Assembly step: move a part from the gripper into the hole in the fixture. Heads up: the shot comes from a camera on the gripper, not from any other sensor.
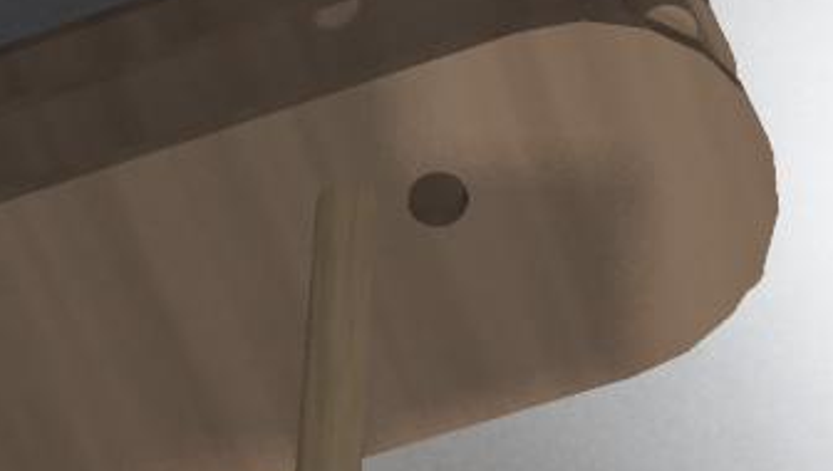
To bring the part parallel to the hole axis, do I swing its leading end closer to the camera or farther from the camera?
Farther

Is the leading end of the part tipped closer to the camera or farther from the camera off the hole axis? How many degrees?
Closer, 20°

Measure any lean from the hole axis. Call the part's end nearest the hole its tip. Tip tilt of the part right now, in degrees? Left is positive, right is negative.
-6°

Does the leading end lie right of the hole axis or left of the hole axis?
Left

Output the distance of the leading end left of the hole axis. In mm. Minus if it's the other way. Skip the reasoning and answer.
7

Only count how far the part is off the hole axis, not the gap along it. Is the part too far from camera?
No
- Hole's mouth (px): (437, 199)
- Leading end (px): (346, 203)
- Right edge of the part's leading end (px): (376, 203)
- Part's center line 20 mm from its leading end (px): (332, 408)
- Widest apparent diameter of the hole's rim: 62 px
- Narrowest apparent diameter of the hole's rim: 55 px
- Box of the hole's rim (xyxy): [407, 172, 468, 227]
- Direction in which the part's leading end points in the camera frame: [0.06, -0.77, 0.63]
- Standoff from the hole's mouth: 12 mm
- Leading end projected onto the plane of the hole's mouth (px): (343, 135)
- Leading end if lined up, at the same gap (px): (446, 270)
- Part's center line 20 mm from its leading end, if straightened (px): (352, 333)
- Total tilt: 20°
